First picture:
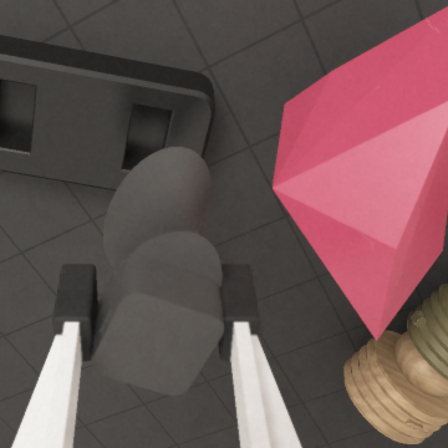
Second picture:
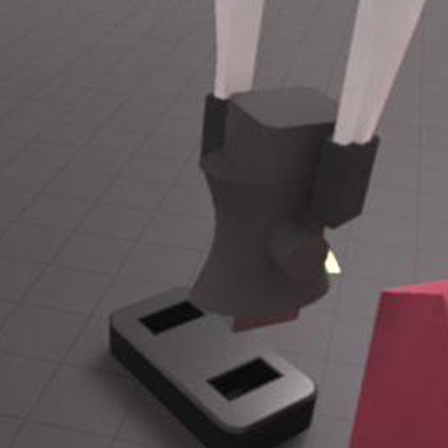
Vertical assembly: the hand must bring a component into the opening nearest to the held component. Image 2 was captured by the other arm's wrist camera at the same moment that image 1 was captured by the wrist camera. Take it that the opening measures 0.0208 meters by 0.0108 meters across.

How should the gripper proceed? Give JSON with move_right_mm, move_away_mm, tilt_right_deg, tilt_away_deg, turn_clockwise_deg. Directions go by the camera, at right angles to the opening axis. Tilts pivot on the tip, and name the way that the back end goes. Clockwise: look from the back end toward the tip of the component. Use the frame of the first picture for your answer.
{"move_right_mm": -3.4, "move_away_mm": -2.5, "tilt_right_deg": -2, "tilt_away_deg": 1, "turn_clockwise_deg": -12}
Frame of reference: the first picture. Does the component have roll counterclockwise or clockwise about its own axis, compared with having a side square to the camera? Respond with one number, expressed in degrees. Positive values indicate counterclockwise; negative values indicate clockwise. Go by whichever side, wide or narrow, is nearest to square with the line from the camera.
-23
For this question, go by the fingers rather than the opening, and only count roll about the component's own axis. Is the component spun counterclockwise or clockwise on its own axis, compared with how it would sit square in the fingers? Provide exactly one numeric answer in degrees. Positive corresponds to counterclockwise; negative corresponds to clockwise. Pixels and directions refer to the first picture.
-23
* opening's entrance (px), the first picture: (146, 141)
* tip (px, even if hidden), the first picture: (155, 197)
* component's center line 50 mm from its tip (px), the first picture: (156, 319)
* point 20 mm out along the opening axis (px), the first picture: (144, 177)
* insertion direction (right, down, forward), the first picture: [0.03, -0.63, 0.77]
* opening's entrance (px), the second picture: (245, 378)
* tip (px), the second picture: (256, 316)
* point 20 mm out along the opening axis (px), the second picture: (251, 324)
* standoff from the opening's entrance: 26 mm
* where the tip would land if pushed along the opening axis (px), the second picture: (247, 387)
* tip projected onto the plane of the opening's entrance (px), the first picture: (158, 150)
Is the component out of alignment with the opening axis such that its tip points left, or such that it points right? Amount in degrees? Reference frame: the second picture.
left, 2°
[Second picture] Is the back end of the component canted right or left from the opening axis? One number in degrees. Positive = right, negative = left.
2
